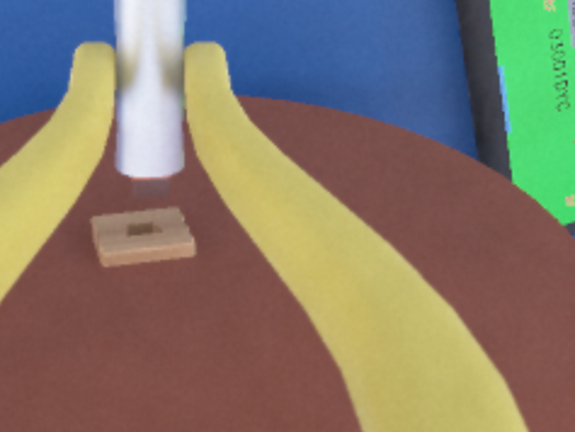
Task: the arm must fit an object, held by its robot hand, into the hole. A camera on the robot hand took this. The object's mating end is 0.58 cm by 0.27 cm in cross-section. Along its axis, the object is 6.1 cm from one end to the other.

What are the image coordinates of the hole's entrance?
(141, 229)

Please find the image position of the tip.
(149, 194)

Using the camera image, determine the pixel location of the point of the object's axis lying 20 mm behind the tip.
(149, 70)

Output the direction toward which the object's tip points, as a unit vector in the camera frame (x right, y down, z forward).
[0.00, 0.95, 0.32]

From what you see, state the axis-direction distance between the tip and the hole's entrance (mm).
11.9

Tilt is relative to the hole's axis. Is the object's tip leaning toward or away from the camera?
It's leaning toward the camera.

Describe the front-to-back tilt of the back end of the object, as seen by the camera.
Leaning away from the camera

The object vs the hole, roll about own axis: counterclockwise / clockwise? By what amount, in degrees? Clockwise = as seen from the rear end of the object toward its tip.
Unclear from this view: probably between 16° clockwise and 14° counterclockwise. A closer look or another angle would help.

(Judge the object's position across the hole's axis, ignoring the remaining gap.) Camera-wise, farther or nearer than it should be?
Nearer

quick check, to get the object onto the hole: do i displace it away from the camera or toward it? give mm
away from the camera, 9.4 mm

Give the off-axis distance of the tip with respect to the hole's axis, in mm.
9.5

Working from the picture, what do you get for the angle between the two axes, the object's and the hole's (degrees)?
4
